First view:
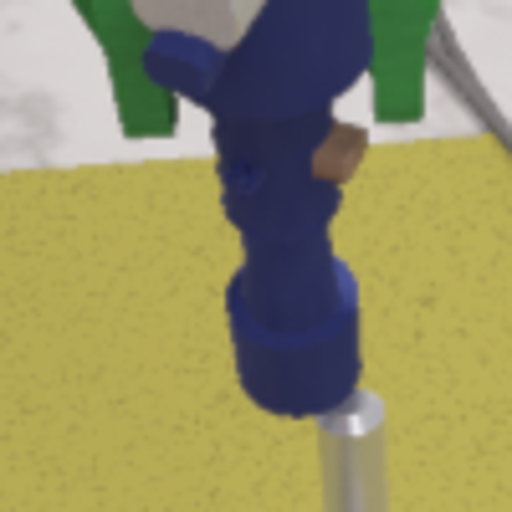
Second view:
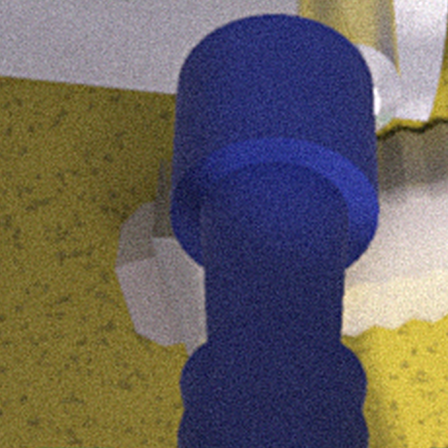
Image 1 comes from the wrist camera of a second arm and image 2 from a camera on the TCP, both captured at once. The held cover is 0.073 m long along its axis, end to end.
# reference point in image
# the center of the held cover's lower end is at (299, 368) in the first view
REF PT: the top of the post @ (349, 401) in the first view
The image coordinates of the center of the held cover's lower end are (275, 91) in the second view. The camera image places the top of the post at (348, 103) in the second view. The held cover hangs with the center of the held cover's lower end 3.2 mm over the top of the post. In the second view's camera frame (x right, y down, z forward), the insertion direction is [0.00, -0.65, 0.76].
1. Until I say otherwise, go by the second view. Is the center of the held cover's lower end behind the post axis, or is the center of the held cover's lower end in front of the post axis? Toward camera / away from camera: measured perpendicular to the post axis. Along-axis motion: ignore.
In front

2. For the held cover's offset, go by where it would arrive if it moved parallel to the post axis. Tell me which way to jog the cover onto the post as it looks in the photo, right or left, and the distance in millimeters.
Right, 5.6 millimeters

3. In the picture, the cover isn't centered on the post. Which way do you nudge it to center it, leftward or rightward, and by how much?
Rightward, 5.6 mm
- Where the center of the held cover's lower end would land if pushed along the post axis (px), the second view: (276, 71)
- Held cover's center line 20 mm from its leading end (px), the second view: (274, 280)

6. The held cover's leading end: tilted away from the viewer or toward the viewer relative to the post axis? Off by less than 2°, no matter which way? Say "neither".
Toward

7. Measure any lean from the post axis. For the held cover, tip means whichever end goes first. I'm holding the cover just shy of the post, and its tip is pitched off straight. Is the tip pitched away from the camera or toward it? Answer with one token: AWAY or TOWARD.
TOWARD
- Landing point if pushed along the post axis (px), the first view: (301, 388)
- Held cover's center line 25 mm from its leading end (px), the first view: (284, 227)
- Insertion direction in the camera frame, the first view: [0.02, 0.66, 0.75]
